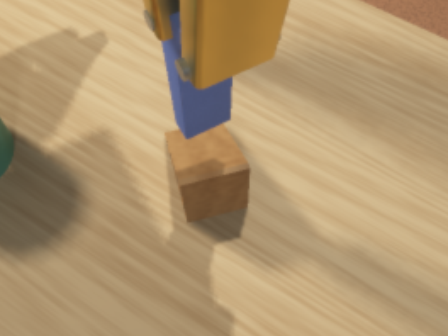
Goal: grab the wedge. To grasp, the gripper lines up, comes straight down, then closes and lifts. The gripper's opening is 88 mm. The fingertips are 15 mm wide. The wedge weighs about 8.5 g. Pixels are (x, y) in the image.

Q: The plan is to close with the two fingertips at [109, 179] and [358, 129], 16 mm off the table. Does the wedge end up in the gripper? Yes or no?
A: Yes
